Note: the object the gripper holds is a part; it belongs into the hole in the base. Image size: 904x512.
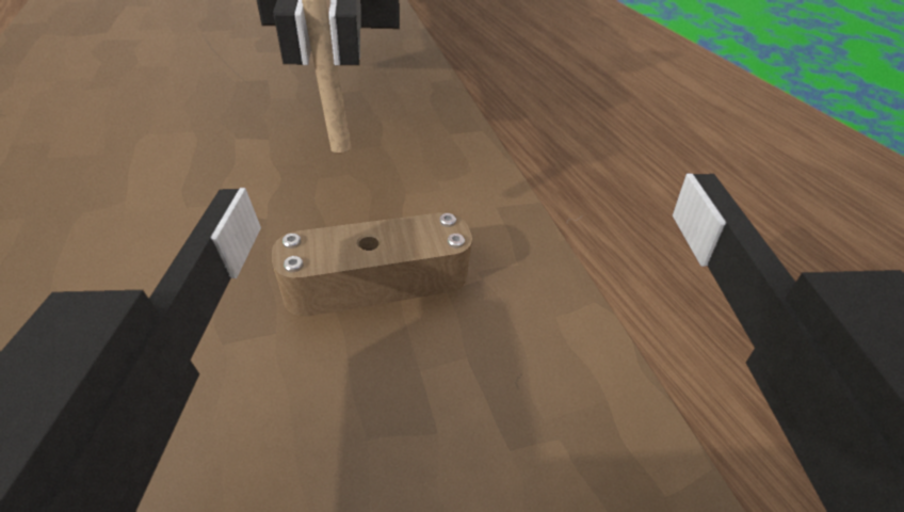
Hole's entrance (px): (368, 242)
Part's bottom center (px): (341, 149)
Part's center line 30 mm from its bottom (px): (317, 22)
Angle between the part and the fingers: 76°
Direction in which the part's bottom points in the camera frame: [0.05, 0.84, 0.54]
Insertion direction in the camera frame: [-0.07, 0.69, 0.72]
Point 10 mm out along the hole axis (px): (366, 215)
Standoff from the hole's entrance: 24.3 mm
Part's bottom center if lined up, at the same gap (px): (363, 172)
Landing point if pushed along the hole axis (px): (349, 219)

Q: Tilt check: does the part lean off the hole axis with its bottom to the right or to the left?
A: Right

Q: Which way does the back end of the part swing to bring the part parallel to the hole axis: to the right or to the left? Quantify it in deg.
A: Right, 4°

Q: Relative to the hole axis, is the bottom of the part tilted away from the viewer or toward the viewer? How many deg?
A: Toward, 14°

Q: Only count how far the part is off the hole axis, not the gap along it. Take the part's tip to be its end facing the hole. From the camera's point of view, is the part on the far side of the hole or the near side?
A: The far side

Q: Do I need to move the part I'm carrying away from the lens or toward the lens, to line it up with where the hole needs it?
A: I need to move it toward the lens.
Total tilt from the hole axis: 15°
